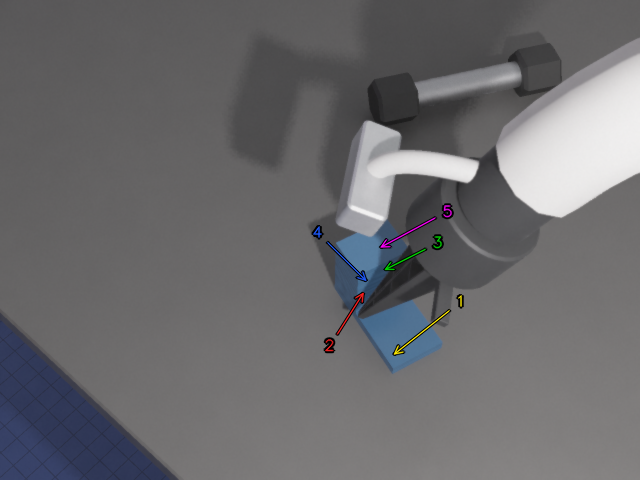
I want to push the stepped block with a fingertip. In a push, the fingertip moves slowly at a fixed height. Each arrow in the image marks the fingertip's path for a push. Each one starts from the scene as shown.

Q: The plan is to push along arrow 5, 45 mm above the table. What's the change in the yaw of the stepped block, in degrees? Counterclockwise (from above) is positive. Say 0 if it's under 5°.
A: 10

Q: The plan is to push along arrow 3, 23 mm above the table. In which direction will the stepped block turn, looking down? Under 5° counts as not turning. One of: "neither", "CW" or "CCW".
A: CCW

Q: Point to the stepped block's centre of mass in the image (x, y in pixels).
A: (376, 281)
